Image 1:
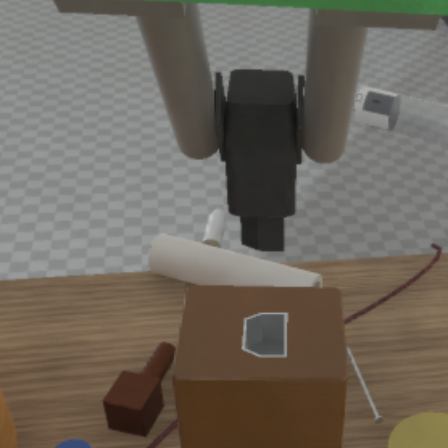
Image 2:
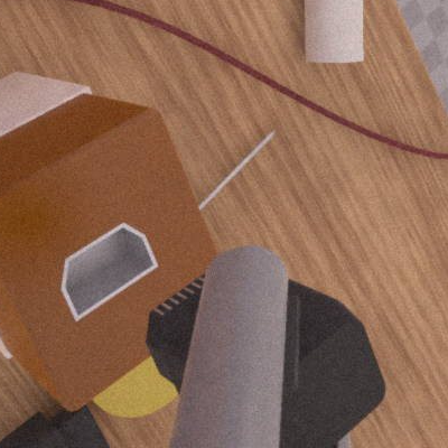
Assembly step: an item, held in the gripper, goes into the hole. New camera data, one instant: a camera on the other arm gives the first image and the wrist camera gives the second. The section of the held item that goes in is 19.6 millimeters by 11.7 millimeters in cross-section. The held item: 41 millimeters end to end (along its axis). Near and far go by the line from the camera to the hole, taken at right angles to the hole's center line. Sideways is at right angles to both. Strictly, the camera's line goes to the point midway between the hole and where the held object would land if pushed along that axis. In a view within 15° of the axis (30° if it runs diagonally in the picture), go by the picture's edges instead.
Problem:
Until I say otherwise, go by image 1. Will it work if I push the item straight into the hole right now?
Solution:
Yes. It's lined up and straight, so slide it straight in.
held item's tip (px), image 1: (263, 231)
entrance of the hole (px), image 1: (265, 334)
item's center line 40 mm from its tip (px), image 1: (260, 91)
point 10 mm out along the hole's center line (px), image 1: (264, 308)
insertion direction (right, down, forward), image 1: [-0.06, 0.73, 0.68]
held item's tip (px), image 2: (190, 316)
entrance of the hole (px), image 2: (106, 266)
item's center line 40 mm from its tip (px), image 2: (321, 393)
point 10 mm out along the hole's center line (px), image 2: (126, 278)
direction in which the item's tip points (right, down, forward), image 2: [-0.57, -0.02, 0.82]
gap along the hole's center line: 37 mm
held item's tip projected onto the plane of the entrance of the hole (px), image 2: (107, 266)
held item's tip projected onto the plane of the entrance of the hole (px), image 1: (265, 333)

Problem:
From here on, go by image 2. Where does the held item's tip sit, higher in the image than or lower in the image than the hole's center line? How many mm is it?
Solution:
0 mm
